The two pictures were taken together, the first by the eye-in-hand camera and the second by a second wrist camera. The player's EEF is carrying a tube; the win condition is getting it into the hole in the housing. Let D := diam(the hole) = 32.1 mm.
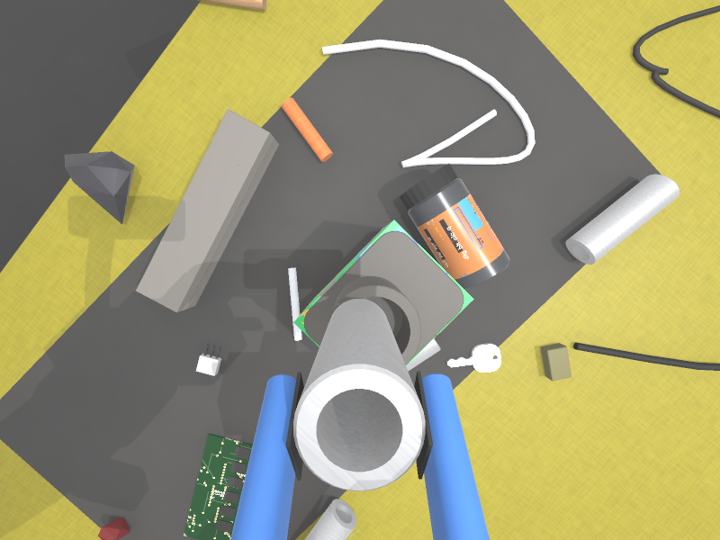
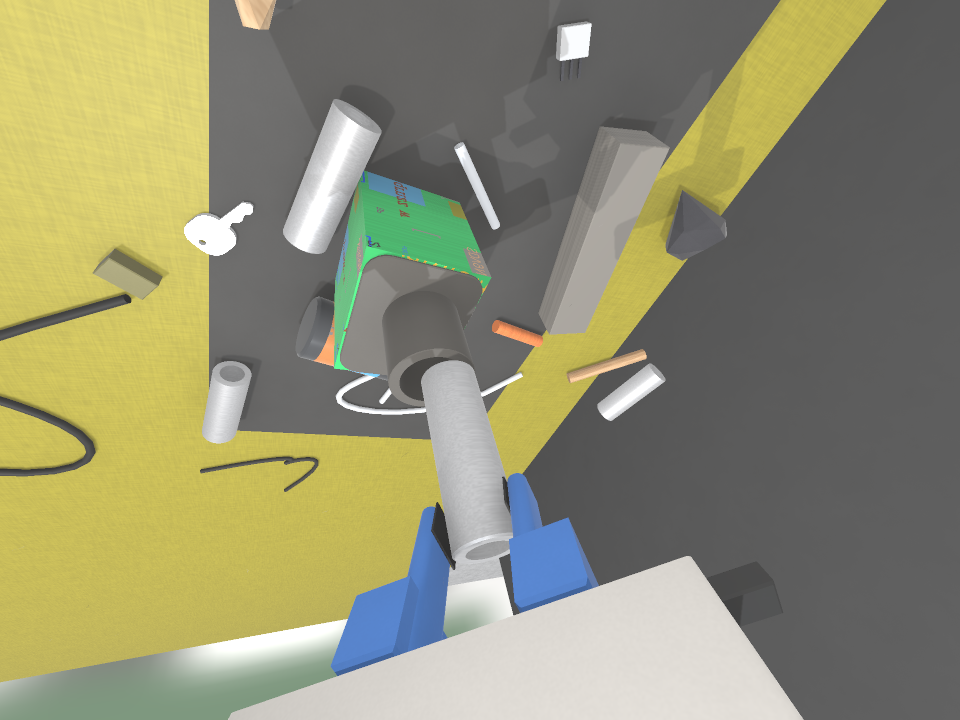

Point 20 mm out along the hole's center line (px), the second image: (439, 413)
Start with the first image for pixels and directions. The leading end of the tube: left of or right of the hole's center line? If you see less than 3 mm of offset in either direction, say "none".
Left
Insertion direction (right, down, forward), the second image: [-0.23, -0.73, 0.65]
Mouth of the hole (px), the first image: (374, 332)
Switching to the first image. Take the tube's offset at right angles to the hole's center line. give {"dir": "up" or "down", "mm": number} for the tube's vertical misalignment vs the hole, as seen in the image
{"dir": "up", "mm": 2.2}
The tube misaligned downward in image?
No
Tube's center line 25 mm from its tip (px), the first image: (358, 345)
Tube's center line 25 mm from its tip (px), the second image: (458, 421)
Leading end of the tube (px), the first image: (358, 328)
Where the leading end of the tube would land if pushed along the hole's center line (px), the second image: (447, 377)
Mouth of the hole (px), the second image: (433, 380)
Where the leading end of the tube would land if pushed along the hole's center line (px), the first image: (358, 327)
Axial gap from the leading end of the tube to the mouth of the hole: 1.4 mm
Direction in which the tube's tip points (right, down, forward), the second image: [-0.23, -0.73, 0.65]
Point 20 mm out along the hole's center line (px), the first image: (376, 345)
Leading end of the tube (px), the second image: (448, 379)
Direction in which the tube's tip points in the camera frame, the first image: [0.00, -0.07, 1.00]
